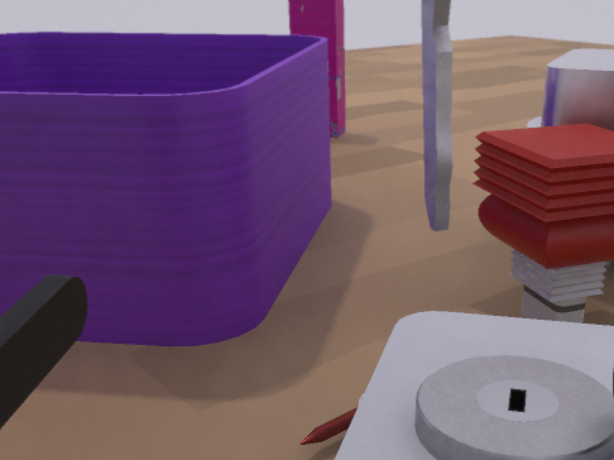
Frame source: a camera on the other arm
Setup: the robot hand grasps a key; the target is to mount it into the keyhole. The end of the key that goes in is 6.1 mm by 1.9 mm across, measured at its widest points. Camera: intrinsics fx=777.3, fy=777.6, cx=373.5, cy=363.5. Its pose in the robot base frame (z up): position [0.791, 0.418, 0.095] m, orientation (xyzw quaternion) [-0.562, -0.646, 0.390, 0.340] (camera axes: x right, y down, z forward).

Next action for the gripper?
Tilt the key's tail end 3° to the right, pivoting on its tip. Turn it 25° clockwise, as seen from its tail end. Shift the key 12 mm to the right and 6 mm further from the camera. Then push it straight in.
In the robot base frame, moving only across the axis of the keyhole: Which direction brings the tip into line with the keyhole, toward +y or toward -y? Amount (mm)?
12 mm +y
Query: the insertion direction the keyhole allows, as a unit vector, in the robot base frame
[0.00, 0.00, -1.00]
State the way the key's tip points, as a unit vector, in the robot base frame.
[0.00, 0.05, -1.00]
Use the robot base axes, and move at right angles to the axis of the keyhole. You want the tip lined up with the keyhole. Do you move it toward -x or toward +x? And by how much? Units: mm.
6 mm -x
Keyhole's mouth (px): [517, 400]
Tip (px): [439, 228]
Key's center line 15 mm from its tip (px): [437, 106]
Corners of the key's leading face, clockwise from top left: [430, 227], [444, 225], [448, 229], [434, 231]
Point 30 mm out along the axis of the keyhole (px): [537, 201]
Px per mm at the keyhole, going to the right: 6.8
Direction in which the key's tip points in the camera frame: [0.05, 0.89, 0.46]
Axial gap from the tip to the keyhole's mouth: 28 mm
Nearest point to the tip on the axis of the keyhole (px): [535, 219]
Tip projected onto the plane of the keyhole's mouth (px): [431, 414]
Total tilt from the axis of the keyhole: 3°
